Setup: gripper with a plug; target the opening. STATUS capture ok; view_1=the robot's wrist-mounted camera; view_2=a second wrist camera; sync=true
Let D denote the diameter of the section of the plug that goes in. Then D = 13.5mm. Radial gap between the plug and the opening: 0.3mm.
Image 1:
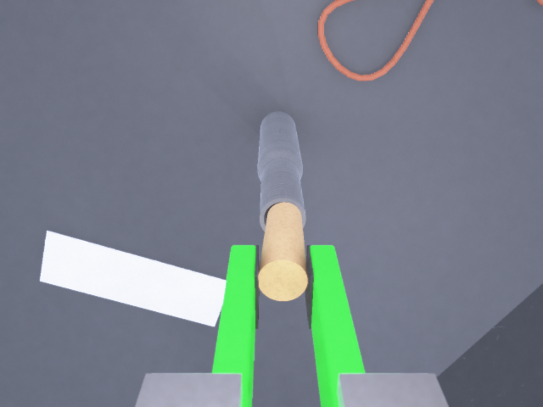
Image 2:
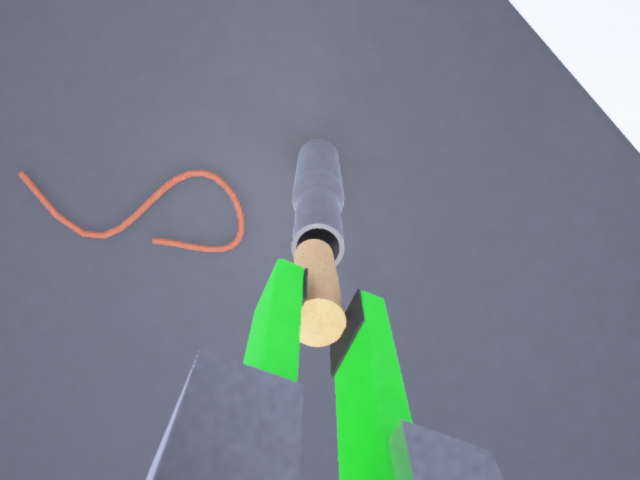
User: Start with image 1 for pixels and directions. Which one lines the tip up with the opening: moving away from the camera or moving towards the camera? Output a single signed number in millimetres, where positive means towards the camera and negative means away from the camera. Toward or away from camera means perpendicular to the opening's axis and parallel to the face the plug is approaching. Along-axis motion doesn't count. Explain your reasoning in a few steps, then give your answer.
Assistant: Image 1: tip at [284, 217], opening at [282, 219]
Image 2: tip at [313, 256], opening at [317, 248]
Let g be the gap along the axis, d the offset away from image 1's camera, and s the offset to the right in image 1
s ≈ 0.7 mm
In image 1 it looks -0.5 mm out along the axis: 0.46 g + 0.89 d = -0.5
In image 2 it looks 2.7 mm out along the axis: 0.4 g - 0.86 d - 0.31 s = 2.7
Solving: g = 2.9 mm, d = -2.1 mm
Answer: -2.1
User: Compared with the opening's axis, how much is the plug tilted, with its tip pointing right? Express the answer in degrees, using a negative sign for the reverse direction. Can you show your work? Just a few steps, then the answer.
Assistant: Tip at [284, 217]
30 mm back along its center line: [283, 263]
If it were straight, that would be at [287, 263]
The difference has a component of 4.0 px left
At about 3.29 px/mm, that's 4.0 / 3.29 = 1.2 mm
Its rear end leans asin(1.2 / 30) = 2° that way, so its tip points right
Answer: 2
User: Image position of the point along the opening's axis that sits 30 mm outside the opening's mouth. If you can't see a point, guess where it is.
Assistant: [284, 263]
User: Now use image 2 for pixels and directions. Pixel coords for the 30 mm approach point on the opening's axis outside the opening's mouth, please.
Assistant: [317, 292]
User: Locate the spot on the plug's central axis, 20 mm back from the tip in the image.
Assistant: [315, 286]
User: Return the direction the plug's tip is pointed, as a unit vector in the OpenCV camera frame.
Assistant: [-0.04, -0.41, 0.91]
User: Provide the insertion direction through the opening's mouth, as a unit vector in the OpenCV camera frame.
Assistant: [0.00, -0.40, 0.92]
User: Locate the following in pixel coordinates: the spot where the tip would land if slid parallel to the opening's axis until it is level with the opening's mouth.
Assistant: [313, 253]
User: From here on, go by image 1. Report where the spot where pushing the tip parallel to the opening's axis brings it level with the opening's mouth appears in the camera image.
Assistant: [284, 214]
